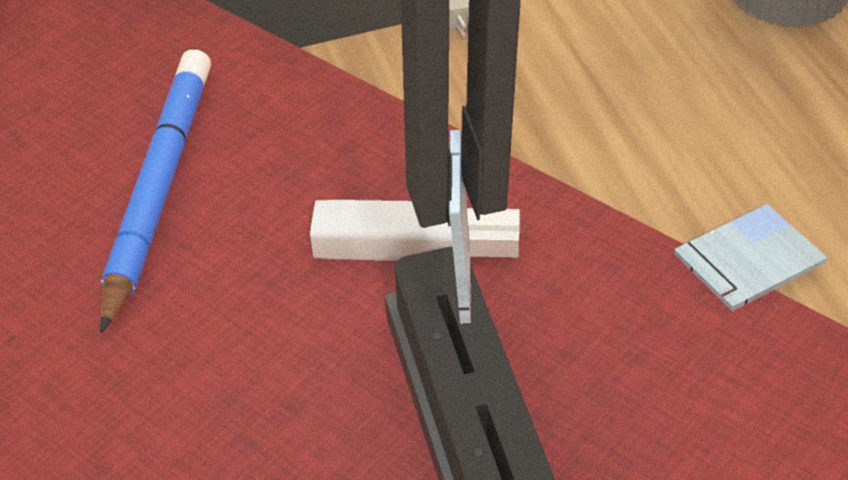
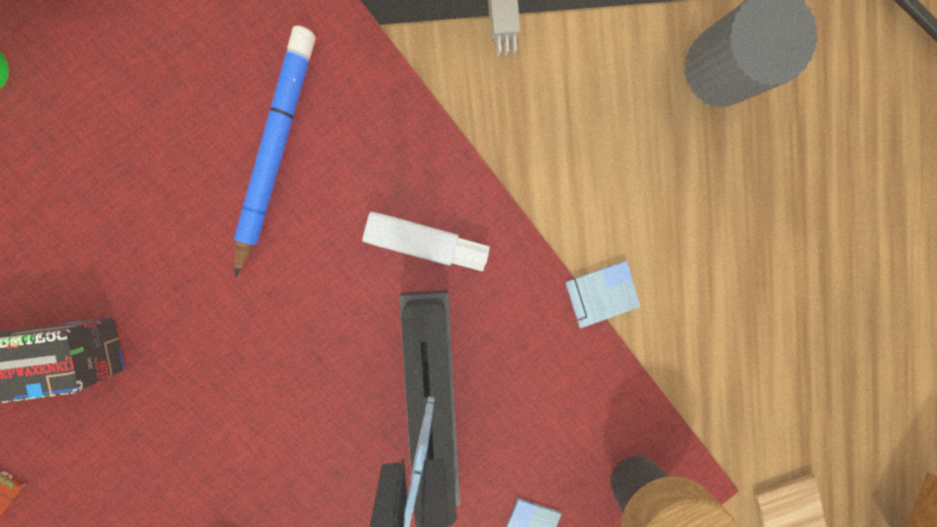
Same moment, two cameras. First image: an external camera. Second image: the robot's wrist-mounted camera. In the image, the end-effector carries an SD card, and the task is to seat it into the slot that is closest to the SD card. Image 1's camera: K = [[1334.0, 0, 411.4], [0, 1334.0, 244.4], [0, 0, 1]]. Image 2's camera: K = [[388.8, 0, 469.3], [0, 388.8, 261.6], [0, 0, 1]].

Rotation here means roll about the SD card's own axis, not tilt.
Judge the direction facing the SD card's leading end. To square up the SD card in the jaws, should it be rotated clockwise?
Yes

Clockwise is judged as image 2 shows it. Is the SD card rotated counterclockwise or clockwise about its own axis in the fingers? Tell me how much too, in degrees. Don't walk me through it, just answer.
16° clockwise

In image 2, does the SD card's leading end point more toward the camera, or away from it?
Away

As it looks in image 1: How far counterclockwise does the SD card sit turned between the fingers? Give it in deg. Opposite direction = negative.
-16

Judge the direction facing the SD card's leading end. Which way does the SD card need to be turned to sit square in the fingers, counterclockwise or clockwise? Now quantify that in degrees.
16° clockwise
